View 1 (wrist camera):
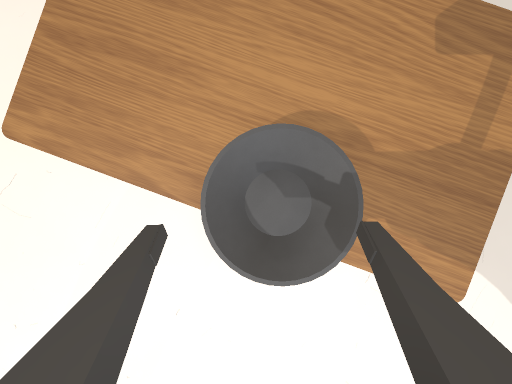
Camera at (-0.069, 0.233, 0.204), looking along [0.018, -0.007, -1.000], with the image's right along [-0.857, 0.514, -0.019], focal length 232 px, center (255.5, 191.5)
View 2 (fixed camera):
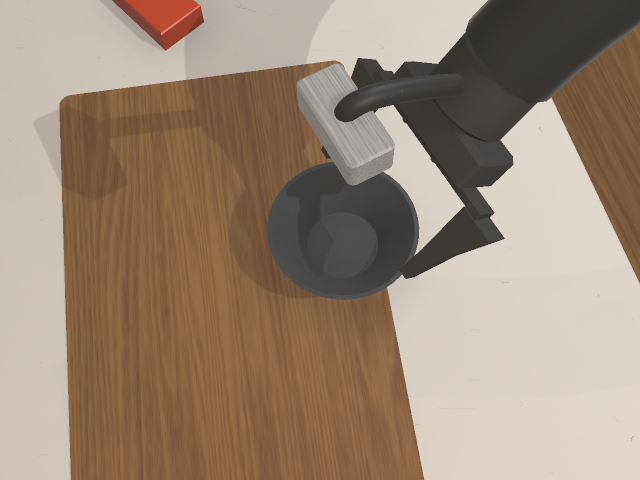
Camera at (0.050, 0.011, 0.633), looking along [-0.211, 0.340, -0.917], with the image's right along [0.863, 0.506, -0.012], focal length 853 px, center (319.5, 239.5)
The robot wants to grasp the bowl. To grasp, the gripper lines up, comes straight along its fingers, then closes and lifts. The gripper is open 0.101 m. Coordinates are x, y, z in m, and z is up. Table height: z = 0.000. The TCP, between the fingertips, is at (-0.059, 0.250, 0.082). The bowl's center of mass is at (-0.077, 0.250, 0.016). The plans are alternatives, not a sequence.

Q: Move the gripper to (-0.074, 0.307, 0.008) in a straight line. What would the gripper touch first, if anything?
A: The bowl

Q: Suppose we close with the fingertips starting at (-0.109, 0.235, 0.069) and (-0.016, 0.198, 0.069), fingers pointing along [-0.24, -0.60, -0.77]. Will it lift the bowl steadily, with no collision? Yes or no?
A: No
